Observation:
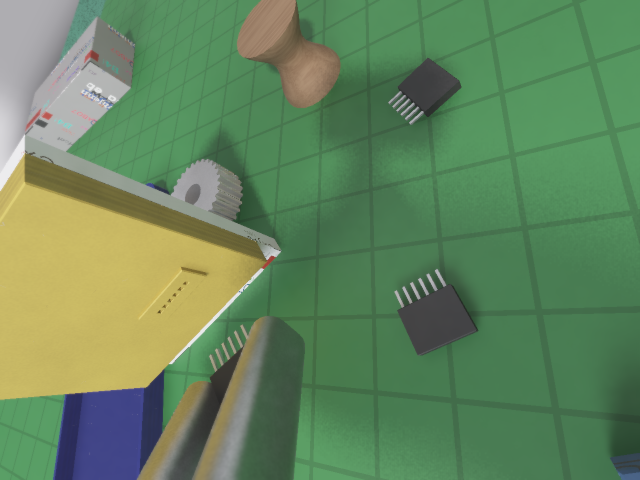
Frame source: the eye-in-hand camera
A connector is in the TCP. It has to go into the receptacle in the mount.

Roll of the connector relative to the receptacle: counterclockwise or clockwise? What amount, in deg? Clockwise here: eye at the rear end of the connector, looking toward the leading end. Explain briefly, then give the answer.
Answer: Across its leading end, its midline runs from (210, 355) to (243, 324)
Matched to the receptacle, that would run from (210, 355) to (242, 324)
So it's rolled about 1° clockwise
=> Clockwise, 1°

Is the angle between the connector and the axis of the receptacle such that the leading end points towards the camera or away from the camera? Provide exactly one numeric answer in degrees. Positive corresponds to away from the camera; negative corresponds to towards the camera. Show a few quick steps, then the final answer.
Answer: Leading end at (226, 340)
10 mm back along its center line: (237, 364)
If it were straight, that would be at (236, 364)
The difference has a component of 0.5 px away from the camera
At about 1.19 px/mm, that's 0.5 / 1.19 = 0.4 mm
Its rear end leans asin(0.4 / 10) = 2° that way, so its leading end points towards the camera
=> -2

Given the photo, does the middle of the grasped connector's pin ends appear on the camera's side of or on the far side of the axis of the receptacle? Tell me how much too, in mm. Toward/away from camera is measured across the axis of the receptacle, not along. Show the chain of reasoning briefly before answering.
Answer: Leading end at (226, 340), receptacle at (173, 297)
Gap along the axis ≈ 27.7 mm
Pushed straight in, it lands at (203, 283)
Its miss has a component of 3.4 px towards the camera
Scale that way ≈ 1.49 px/mm
Offset = 3.4 / 1.49 = 2.3 mm
=> Camera's side, 2.3 mm

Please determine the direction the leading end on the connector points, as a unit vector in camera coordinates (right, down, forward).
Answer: [-0.51, -0.69, 0.51]

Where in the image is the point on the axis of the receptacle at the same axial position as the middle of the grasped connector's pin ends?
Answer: (192, 358)
